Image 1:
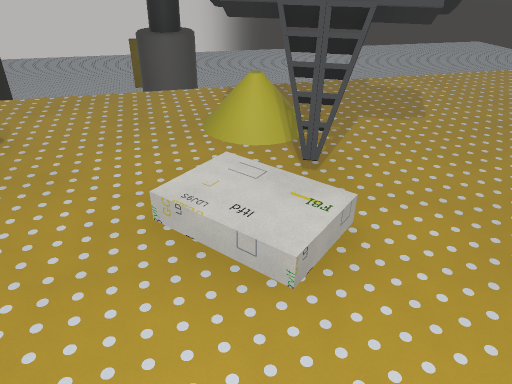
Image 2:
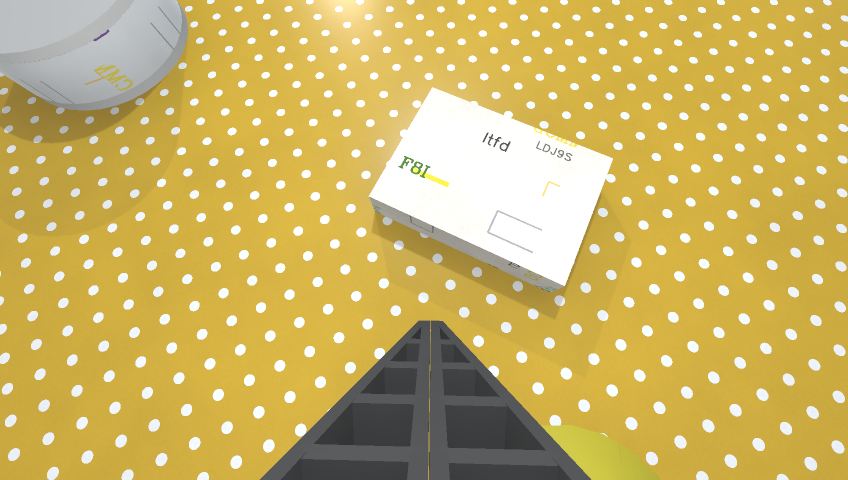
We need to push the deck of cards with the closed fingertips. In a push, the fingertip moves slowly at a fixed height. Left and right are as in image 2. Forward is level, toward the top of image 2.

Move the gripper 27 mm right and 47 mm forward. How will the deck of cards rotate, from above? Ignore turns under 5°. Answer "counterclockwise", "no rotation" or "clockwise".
counterclockwise

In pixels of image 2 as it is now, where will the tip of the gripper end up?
(495, 214)

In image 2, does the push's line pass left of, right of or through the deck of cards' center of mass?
Right of it

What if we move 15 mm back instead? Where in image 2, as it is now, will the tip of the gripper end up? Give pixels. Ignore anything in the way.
(430, 374)

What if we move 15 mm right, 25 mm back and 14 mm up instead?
(477, 409)
